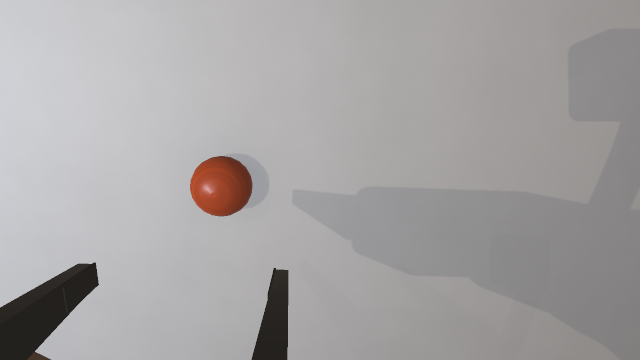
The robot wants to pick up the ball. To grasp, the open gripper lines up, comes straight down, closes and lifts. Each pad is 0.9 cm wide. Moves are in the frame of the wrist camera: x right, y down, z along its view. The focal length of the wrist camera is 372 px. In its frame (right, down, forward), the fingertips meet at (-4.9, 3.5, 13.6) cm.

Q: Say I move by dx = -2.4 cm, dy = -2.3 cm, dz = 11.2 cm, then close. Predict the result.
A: The fingers miss it, and close on air.

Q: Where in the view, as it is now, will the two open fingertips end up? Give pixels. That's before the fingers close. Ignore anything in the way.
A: (162, 196) and (259, 199)

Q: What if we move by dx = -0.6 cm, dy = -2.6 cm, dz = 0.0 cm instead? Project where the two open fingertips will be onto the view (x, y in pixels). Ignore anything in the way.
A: (81, 202) and (258, 208)

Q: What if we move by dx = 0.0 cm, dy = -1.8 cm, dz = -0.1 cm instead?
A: (95, 224) and (273, 229)

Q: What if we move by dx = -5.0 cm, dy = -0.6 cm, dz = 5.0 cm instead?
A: (56, 235) and (185, 239)

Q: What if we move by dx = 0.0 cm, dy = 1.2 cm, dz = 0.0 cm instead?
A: (97, 305) and (273, 310)
